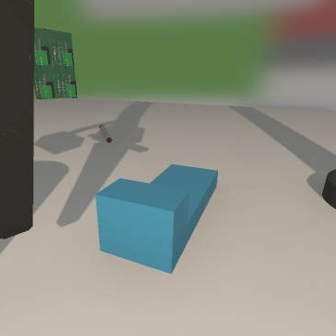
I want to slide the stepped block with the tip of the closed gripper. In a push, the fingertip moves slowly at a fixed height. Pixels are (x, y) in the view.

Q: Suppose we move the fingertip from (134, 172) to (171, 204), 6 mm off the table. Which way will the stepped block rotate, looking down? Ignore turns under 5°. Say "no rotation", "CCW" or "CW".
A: CW
